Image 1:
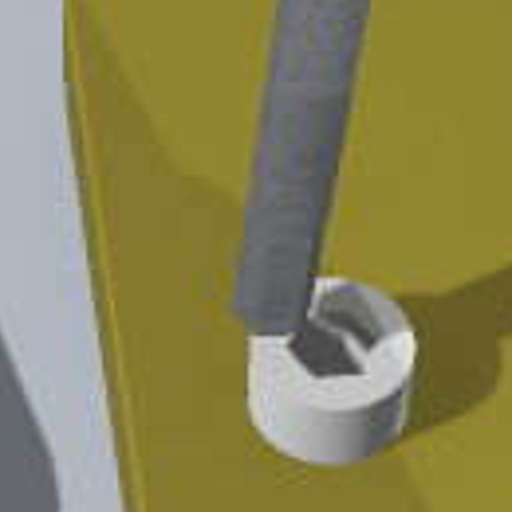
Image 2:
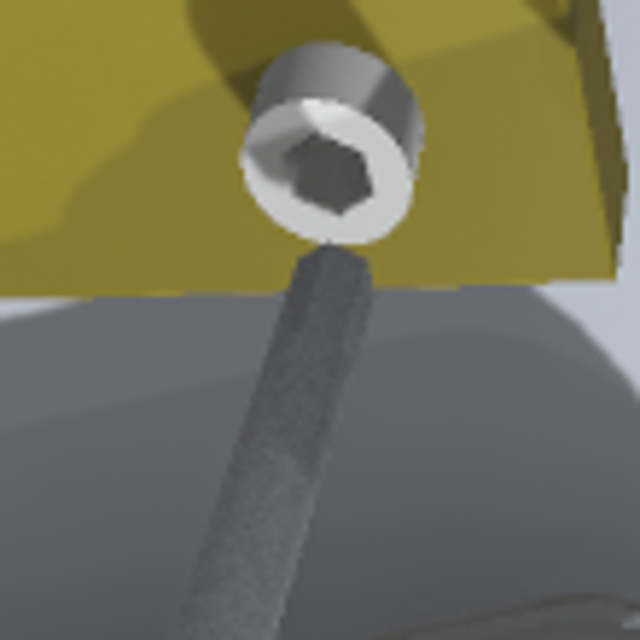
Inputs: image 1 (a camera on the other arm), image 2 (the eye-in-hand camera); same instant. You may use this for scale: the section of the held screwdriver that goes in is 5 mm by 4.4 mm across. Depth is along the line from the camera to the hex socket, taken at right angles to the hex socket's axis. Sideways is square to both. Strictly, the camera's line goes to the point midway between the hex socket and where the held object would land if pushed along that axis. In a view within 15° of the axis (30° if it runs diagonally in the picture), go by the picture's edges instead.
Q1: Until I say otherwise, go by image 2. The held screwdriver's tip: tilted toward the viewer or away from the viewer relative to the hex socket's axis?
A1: away

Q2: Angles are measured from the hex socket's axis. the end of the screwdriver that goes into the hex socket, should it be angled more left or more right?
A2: left

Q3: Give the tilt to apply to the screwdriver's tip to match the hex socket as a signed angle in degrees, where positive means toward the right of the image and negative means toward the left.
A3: -2.7°

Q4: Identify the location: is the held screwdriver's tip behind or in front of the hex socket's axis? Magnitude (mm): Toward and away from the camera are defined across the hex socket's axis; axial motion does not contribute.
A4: behind, 3.7 mm

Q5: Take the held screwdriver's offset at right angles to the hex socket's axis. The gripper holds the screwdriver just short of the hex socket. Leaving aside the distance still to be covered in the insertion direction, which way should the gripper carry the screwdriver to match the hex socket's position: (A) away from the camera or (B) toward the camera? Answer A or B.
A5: B

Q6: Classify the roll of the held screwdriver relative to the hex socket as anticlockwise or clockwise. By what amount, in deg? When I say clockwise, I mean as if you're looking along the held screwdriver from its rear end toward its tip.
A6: clockwise, 1.2°

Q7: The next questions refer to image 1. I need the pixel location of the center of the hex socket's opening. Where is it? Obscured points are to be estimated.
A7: [332, 342]

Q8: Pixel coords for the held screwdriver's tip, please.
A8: [270, 310]

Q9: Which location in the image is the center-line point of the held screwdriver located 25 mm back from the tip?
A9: [318, 33]

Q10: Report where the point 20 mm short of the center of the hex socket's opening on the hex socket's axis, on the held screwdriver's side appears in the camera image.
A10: [352, 140]

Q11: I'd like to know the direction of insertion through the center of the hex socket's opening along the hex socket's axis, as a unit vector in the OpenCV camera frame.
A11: [0.01, 0.67, 0.74]

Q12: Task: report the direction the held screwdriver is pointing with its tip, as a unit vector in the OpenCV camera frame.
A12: [-0.05, 0.69, 0.72]

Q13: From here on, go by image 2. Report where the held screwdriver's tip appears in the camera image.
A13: [337, 274]

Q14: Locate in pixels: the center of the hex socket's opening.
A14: [327, 174]

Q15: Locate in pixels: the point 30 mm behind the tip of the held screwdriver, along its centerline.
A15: [242, 576]

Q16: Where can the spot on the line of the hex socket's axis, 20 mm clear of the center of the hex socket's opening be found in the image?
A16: [279, 379]

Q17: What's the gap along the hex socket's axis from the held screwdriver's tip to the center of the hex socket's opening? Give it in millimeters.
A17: 4.4 mm

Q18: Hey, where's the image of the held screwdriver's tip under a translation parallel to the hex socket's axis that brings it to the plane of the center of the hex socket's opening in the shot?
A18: [347, 232]

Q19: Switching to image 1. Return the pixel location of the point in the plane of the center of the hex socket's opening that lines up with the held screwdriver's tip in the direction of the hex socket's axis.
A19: [267, 352]
